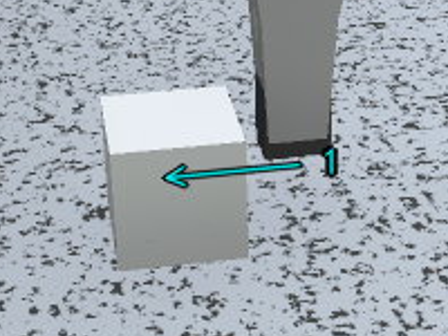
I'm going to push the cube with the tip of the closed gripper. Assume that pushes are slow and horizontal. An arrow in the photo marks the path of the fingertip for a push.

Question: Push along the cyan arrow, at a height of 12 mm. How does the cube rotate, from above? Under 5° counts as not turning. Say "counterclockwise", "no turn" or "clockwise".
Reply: counterclockwise

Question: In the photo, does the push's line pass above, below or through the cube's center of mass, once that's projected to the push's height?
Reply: Above it

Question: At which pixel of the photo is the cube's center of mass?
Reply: (173, 176)

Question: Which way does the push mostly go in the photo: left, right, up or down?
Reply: left

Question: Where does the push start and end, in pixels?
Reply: From (299, 164) to (166, 177)
